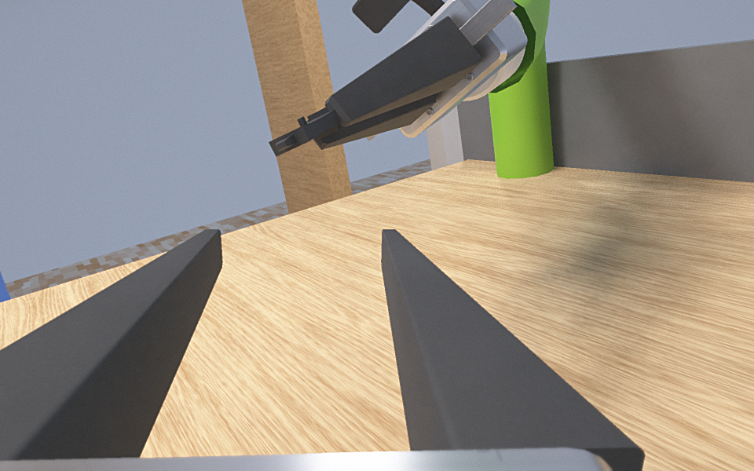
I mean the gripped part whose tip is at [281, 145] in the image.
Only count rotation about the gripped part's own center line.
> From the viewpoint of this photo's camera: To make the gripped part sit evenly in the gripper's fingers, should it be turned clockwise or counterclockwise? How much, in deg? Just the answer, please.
counterclockwise, 16.7 degrees
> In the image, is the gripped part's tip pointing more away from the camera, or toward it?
toward
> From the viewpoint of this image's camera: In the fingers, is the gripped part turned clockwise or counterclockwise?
clockwise
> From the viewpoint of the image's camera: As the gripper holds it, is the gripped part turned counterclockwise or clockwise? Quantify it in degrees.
clockwise, 16.7 degrees
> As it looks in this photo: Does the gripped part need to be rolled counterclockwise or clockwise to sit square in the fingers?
counterclockwise
